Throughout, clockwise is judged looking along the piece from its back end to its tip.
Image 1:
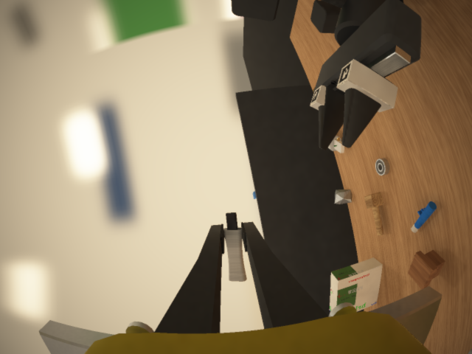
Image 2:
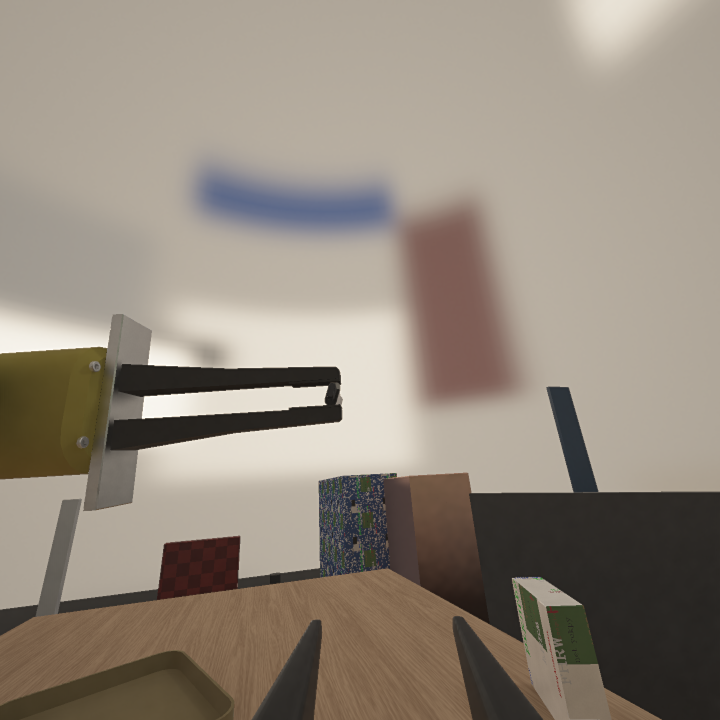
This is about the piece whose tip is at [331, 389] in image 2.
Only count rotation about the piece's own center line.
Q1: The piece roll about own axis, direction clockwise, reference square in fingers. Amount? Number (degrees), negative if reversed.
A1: -17.8
